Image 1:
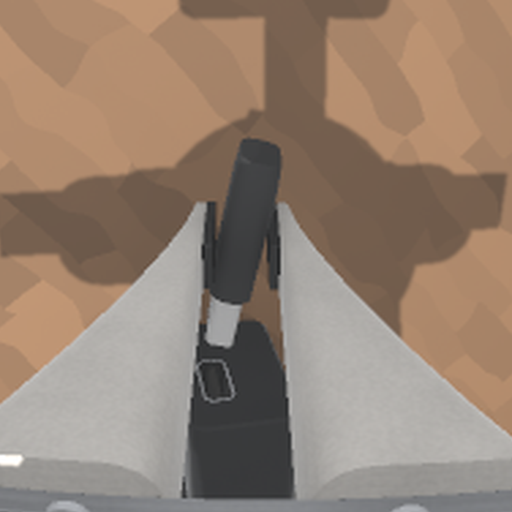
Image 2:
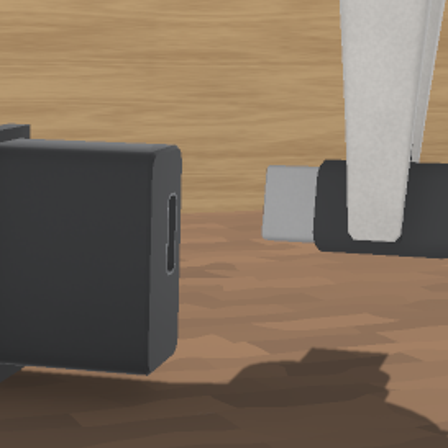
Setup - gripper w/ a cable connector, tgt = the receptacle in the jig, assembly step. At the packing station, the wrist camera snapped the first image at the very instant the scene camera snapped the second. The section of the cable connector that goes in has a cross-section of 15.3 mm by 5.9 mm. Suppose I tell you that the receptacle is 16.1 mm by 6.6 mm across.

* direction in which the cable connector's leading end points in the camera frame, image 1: [-0.21, 0.89, 0.39]
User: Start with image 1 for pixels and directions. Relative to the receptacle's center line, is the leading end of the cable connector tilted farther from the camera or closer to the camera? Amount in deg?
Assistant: 0°
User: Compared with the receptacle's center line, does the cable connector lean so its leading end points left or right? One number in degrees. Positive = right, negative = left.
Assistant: -12
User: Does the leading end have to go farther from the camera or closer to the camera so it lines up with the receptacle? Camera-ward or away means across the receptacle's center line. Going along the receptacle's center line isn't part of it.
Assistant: farther
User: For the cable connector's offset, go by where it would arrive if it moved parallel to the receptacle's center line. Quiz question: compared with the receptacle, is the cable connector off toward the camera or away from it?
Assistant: Toward it
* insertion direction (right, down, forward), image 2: [-0.96, -0.05, 0.27]
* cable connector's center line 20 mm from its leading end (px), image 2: (362, 207)
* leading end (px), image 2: (268, 202)
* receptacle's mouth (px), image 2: (171, 233)
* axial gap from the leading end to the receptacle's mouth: 20.4 mm
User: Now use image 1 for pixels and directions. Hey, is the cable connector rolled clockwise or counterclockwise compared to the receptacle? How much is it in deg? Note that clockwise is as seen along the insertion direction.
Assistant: 12° clockwise
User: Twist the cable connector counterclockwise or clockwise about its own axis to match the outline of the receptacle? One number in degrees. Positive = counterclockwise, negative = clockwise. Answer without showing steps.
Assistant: 12
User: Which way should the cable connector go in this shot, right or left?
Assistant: It should go left.
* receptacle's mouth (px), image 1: (214, 379)
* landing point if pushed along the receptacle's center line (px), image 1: (220, 398)
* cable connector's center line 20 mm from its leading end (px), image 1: (238, 250)
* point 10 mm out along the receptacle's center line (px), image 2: (218, 236)
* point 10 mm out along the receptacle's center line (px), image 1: (214, 347)
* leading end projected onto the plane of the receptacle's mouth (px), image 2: (172, 197)
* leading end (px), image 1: (219, 327)
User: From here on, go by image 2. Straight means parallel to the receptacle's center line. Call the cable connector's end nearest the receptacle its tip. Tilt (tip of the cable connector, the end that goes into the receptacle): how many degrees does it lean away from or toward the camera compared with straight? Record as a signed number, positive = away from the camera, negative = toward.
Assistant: 12°
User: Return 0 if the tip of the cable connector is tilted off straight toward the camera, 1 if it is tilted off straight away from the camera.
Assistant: 1
